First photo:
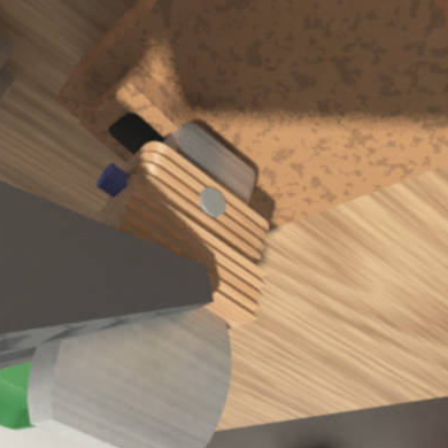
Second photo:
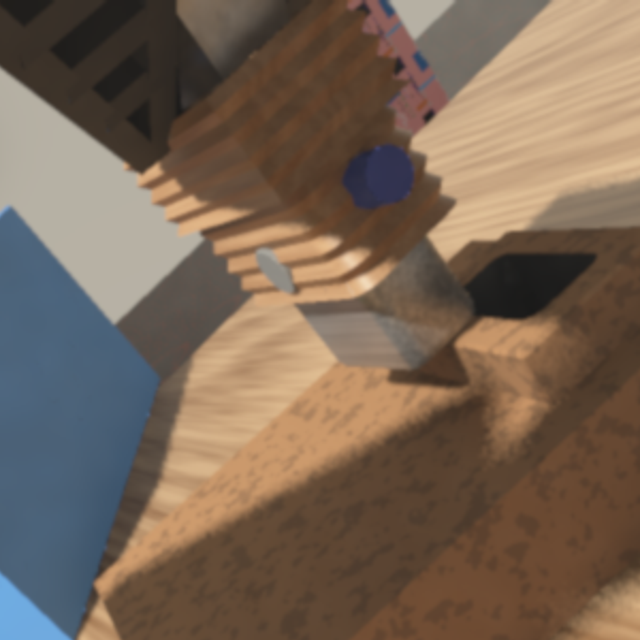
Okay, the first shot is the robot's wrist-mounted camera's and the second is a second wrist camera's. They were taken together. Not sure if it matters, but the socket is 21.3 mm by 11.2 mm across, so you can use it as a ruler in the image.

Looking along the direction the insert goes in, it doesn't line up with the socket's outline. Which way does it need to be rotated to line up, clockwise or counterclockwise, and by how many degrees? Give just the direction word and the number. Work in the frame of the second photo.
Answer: clockwise 7
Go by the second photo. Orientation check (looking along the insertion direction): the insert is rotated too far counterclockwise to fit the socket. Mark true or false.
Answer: True
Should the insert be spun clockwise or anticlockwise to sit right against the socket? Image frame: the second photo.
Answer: clockwise
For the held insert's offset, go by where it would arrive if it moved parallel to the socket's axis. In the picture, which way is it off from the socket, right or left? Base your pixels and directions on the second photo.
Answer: left
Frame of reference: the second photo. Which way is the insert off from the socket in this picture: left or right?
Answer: left
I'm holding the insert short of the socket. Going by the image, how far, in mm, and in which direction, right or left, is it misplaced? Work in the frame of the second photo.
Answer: 14 mm, left
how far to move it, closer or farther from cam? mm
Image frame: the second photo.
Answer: closer, 4 mm
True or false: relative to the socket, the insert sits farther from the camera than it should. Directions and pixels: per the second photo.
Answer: True
